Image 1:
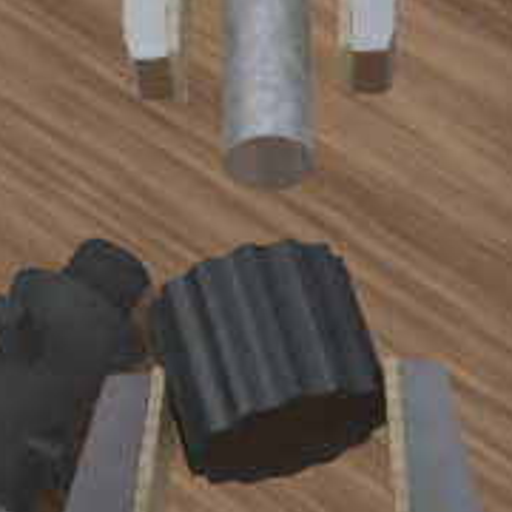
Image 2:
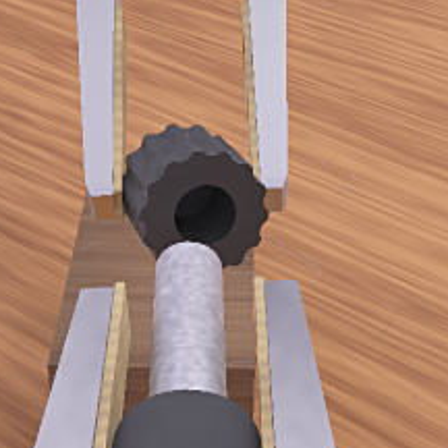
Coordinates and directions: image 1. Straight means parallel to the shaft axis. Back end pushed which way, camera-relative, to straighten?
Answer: Toward the camera.
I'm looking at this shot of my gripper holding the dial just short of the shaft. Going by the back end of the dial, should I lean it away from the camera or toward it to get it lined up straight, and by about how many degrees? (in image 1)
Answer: Toward the camera, 7°
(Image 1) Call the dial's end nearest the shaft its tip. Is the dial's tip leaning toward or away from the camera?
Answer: It's leaning toward the camera.
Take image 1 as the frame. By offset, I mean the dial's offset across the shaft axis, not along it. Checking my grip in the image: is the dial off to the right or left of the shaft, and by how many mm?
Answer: Left, 2.2 mm
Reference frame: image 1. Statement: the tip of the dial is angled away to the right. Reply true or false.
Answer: false
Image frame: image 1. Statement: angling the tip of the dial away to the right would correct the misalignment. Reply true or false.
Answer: true
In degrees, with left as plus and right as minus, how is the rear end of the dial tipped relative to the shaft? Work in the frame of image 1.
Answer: -16°
